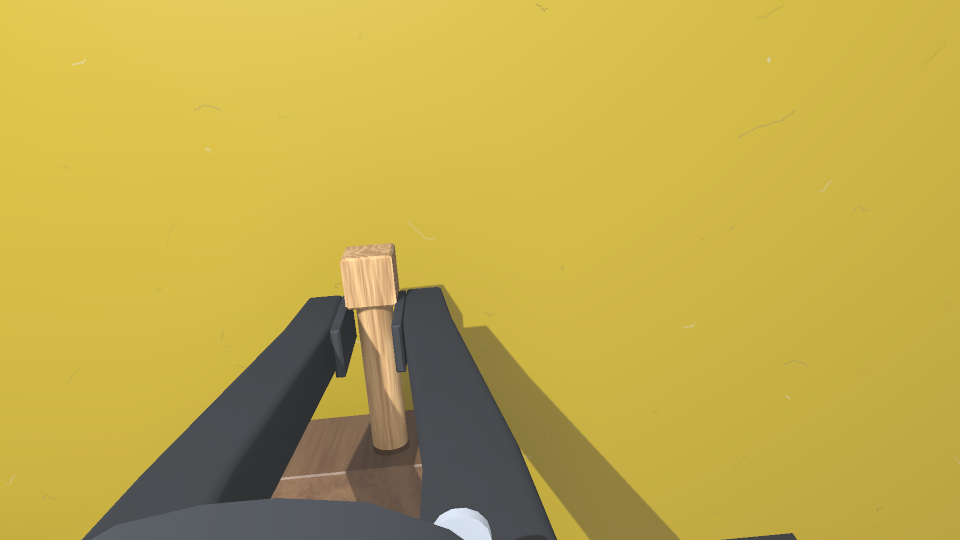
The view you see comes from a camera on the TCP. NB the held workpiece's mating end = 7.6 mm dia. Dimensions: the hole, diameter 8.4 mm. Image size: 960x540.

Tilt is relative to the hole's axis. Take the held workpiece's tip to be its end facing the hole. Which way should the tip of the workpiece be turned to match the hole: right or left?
Right

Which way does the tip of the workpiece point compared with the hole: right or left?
Left

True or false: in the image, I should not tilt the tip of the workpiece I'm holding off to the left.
True
